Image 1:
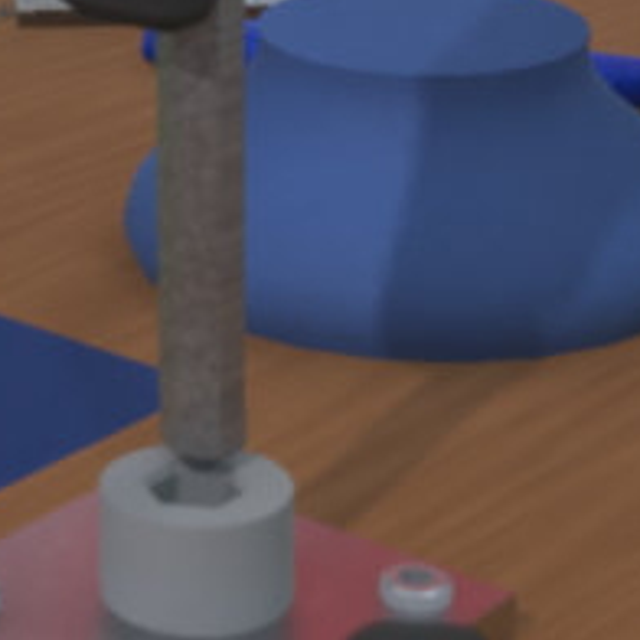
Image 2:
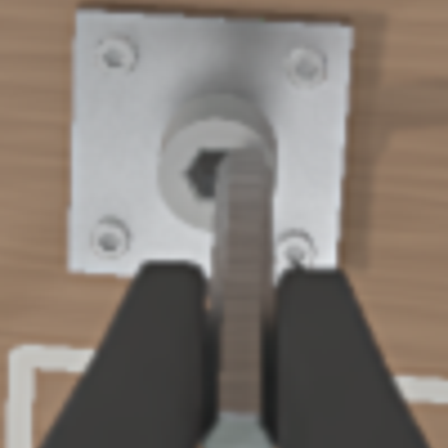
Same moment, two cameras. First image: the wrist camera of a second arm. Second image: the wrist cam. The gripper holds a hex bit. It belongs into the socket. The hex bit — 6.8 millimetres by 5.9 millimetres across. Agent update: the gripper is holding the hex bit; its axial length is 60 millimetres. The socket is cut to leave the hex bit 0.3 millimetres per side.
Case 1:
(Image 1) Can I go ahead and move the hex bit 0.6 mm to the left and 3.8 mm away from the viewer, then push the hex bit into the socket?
Not yet. That move goes the wrong way. Shift the hex bit 0.6 mm to the left and 3.8 mm toward the viewer. Then push it straight in.
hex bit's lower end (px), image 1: [202, 447]
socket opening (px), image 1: [195, 484]
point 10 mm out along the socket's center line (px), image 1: [195, 366]
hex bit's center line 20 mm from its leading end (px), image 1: [201, 211]
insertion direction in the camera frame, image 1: [0.04, 0.97, 0.25]
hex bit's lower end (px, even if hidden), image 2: [244, 168]
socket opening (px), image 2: [217, 176]
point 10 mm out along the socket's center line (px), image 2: [215, 210]
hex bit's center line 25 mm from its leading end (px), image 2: [242, 260]
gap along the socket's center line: 1.4 mm
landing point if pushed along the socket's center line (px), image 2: [244, 164]
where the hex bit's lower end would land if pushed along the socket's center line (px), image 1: [202, 463]

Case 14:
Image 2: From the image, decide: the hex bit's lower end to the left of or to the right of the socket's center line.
right

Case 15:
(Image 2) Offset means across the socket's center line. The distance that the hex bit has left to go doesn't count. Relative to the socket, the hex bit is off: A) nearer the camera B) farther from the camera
A

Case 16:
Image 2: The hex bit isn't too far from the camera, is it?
No, it isn't.
